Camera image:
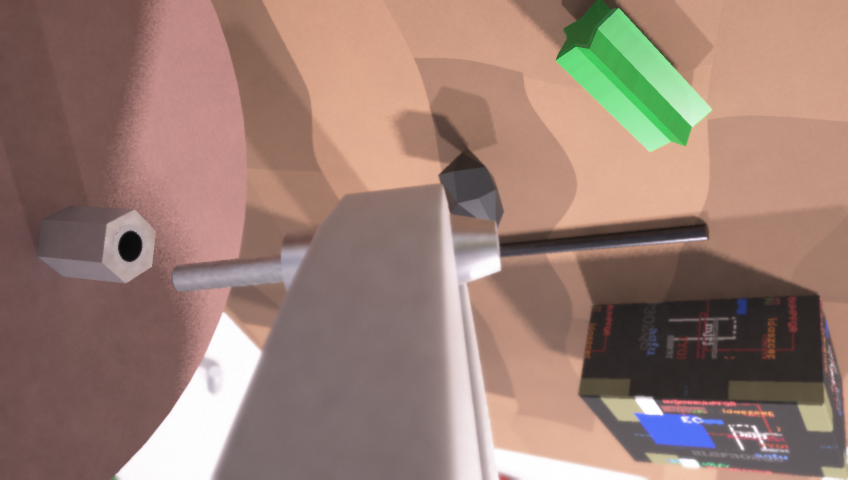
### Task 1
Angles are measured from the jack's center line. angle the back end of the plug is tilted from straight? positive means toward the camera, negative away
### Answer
-12°
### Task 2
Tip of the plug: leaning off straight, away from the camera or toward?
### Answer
Toward
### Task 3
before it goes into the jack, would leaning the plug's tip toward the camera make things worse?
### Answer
yes
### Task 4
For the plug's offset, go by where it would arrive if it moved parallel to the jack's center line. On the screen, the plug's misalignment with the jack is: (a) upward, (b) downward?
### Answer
(b) downward
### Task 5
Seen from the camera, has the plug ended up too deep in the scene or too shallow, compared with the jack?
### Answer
Too deep
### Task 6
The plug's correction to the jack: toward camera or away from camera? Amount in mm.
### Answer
Toward camera, 1.3 mm.
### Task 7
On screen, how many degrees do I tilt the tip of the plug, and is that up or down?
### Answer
11°, up
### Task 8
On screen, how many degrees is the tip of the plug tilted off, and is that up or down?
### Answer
11°, down
